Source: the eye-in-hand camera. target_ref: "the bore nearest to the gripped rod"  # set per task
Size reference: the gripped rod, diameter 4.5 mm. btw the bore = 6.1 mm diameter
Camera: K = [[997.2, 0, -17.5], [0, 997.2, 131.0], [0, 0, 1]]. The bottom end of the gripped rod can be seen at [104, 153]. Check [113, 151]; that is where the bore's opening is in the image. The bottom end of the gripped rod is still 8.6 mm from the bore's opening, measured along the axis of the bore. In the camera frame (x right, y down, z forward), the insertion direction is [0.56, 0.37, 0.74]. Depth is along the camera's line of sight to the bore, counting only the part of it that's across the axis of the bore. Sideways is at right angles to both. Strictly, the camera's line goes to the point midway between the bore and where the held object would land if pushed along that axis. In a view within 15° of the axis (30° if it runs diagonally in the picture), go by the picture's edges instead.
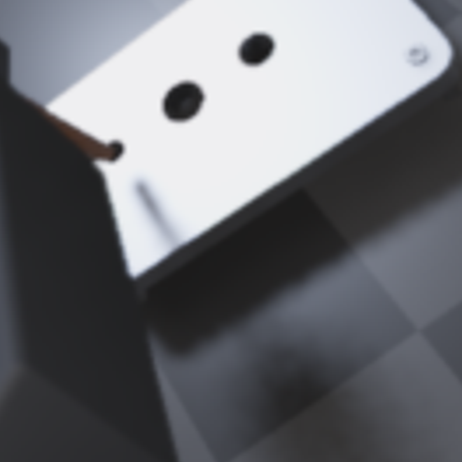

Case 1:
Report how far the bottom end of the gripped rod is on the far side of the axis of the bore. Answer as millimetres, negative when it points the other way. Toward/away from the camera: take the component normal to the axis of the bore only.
-4.7
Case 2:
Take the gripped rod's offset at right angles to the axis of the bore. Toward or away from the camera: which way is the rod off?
Toward the camera
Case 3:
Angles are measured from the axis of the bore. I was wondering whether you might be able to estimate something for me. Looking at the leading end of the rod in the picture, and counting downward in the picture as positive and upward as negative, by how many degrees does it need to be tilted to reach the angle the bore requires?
+5°
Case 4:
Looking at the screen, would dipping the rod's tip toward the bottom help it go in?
Yes
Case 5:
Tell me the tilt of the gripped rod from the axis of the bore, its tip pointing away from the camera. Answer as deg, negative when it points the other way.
-4
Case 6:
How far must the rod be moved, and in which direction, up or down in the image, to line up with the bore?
1.5 mm up
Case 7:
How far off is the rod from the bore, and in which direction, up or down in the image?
1.5 mm down
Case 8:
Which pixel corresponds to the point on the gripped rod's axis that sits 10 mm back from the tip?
[76, 137]
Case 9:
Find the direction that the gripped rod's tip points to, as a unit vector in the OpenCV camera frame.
[0.65, 0.33, 0.68]
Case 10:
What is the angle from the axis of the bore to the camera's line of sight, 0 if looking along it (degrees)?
36 deg
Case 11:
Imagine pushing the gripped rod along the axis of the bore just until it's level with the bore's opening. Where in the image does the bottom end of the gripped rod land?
[123, 167]
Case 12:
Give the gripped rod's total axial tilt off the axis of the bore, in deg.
6 deg
